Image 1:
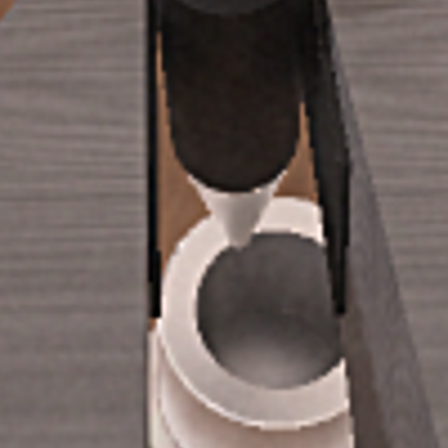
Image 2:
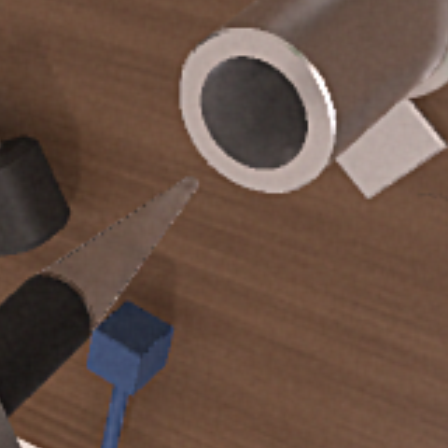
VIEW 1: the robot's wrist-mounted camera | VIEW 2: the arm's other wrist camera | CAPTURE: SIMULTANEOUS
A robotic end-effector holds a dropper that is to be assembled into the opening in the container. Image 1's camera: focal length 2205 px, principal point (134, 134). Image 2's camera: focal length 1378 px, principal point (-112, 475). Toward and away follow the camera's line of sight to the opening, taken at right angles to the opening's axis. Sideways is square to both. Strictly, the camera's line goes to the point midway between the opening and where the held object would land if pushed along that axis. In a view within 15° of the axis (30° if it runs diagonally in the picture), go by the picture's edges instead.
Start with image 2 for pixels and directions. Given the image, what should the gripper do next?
Tilt the dropper's rear end 3° toward the top of the picture, pivoting on its tip. Shift the dropper 5.0 mm to the near side. Then slide it straight in.
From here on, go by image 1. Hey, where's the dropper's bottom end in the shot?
(239, 237)
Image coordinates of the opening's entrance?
(277, 309)
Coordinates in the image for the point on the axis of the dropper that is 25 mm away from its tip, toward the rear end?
(235, 147)
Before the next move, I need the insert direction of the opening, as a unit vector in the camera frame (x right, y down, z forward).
[0.01, 0.34, 0.94]
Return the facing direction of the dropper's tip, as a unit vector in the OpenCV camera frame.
[0.06, 0.32, 0.94]
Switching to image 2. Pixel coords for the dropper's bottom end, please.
(192, 182)
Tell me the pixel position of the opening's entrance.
(252, 114)
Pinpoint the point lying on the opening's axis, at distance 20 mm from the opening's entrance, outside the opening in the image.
(159, 191)
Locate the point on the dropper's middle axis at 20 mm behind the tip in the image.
(100, 269)
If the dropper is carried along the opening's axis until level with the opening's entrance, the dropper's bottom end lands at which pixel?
(237, 145)
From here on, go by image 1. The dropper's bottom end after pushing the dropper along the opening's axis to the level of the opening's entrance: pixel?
(235, 270)
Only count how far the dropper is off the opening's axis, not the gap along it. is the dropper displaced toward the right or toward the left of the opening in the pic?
toward the left
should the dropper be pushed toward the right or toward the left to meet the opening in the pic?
toward the right
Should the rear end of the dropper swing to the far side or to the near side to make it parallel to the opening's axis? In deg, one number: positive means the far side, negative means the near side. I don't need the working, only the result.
+1
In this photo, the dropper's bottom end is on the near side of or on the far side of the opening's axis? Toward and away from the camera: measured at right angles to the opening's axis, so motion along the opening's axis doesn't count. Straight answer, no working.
far side
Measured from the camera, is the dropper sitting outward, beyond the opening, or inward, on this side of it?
Outward
